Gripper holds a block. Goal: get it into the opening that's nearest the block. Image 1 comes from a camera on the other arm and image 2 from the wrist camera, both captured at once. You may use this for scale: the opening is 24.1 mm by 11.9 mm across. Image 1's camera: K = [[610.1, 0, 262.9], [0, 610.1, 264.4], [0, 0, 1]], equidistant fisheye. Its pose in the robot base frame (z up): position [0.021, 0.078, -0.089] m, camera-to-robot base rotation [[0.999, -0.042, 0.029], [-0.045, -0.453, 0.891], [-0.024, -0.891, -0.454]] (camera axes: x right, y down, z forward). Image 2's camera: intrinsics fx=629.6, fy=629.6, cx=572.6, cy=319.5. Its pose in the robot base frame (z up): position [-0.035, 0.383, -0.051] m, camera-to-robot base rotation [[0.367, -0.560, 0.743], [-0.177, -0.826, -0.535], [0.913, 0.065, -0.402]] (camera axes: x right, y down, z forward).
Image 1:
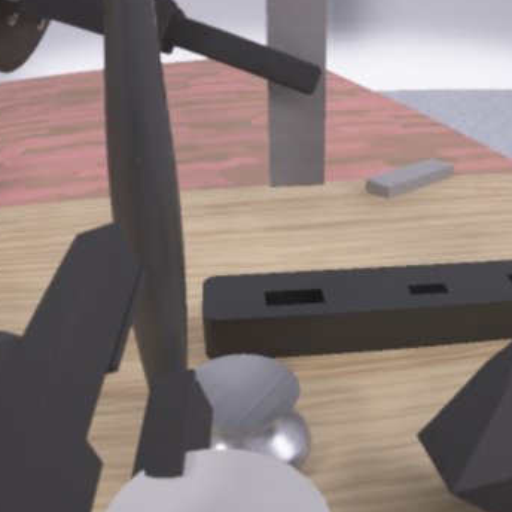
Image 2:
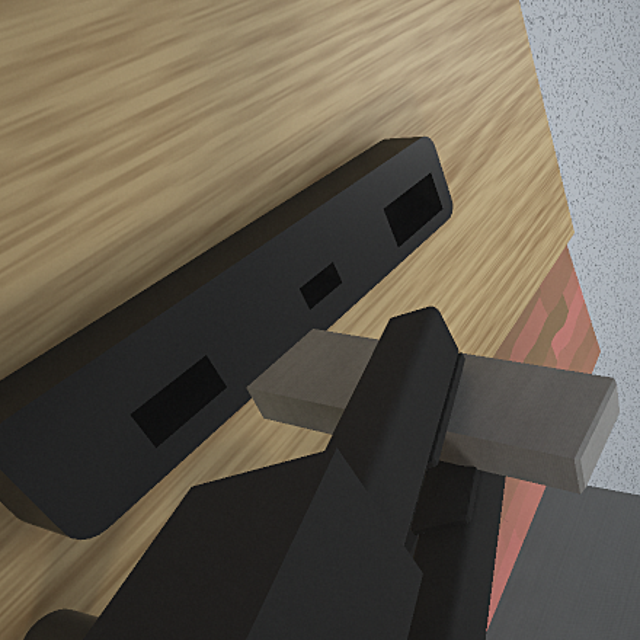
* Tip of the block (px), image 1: (295, 182)
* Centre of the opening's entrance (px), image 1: (294, 297)
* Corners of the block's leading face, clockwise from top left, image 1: (270, 179), (318, 177), (321, 185), (271, 187)
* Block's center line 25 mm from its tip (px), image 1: (295, 122)
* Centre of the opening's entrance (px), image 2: (182, 400)
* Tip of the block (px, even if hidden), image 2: (286, 371)
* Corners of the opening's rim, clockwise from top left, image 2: (129, 414), (206, 354), (227, 387), (156, 448)
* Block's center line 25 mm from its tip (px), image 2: (374, 388)
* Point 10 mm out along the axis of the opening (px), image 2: (207, 404)
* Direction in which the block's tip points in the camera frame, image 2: [-0.92, -0.12, 0.36]
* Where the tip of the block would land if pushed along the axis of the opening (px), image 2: (160, 354)
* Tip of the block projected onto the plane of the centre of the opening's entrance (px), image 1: (296, 280)

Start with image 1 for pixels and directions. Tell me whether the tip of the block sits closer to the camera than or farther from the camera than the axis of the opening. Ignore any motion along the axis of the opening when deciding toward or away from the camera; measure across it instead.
Farther

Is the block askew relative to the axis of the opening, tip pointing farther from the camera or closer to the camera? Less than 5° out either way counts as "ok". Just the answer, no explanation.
ok

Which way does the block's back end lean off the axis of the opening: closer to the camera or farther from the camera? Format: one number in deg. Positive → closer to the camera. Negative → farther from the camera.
3.9

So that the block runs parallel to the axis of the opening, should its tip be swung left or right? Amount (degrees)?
0.4° right

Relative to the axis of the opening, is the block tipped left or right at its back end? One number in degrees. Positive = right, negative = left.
0.4
